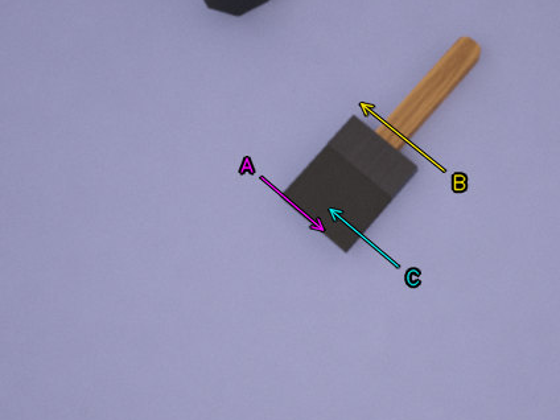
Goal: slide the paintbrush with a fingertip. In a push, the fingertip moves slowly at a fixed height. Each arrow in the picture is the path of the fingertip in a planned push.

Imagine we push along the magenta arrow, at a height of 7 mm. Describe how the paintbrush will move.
It slides, and turns counterclockwise by about 25° (seen from above).
